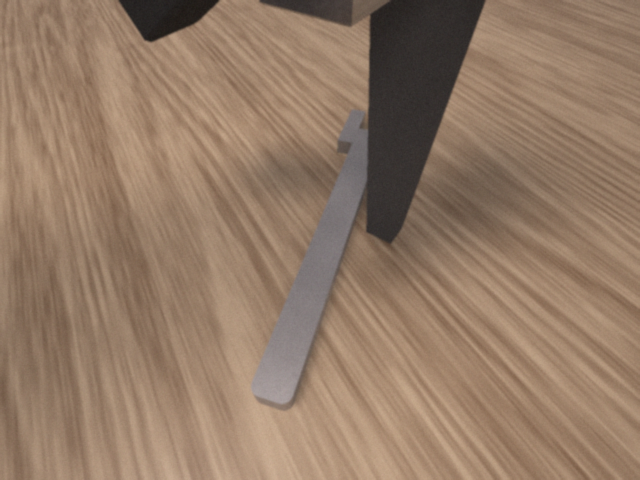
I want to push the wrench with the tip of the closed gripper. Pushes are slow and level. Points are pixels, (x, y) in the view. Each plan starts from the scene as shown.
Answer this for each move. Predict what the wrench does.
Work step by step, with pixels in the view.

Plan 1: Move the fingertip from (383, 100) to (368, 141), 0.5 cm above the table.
Center of mass: (343, 206)
The line of the push goes through the center of mass.
That leaves almost no lever to turn it.
Answer: It slides along with almost no turn.

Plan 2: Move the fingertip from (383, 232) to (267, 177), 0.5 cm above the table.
Center of mass: (343, 206)
Looking along the push, its line passes 0.5 cm left of the center of mass.
Pushing on the left turns it clockwise.
Answer: It slides, and turns clockwise by about 35° (seen from above).

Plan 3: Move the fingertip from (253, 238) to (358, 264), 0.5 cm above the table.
Center of mass: (343, 206)
Looking along the push, its line passes 3.6 cm right of the center of mass.
Pushing on the right turns it counterclockwise.
Answer: It slides, and turns counterclockwise by about 20° (seen from above).
